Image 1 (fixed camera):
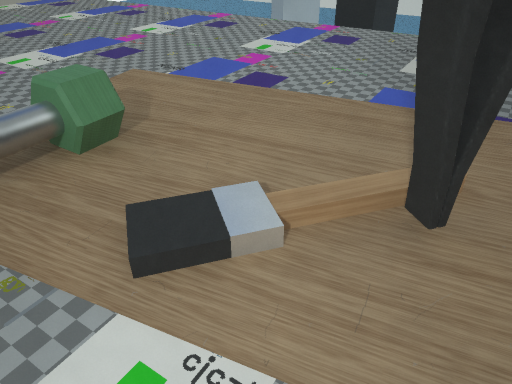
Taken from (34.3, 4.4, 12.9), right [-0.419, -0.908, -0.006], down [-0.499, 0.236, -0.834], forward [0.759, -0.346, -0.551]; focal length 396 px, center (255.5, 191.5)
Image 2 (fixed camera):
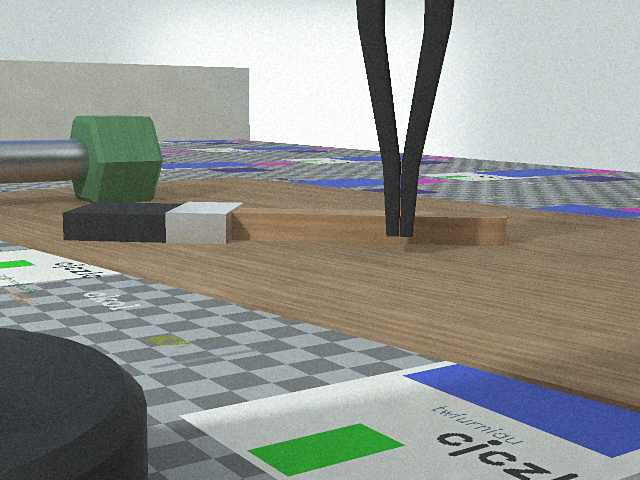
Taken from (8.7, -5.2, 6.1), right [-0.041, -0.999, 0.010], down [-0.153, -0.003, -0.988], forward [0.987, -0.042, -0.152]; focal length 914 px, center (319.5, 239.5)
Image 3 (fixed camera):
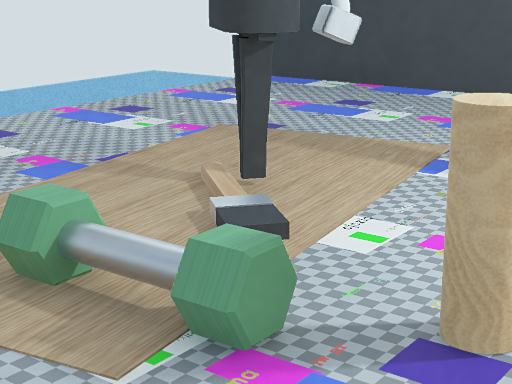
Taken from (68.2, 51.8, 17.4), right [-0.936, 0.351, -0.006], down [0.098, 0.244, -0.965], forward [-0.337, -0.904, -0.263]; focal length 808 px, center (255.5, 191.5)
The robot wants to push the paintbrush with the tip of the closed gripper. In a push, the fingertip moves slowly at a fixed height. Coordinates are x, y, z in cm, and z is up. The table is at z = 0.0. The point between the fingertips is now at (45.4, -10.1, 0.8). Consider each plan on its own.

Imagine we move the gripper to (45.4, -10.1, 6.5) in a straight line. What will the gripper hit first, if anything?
Nothing

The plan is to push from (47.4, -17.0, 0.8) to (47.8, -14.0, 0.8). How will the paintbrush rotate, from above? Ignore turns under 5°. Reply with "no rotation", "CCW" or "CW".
no rotation

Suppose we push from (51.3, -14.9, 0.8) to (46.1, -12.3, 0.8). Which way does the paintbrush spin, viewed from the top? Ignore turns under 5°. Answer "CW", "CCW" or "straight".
CW

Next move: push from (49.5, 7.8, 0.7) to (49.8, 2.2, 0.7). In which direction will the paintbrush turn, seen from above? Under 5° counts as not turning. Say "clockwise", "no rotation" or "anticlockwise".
no rotation
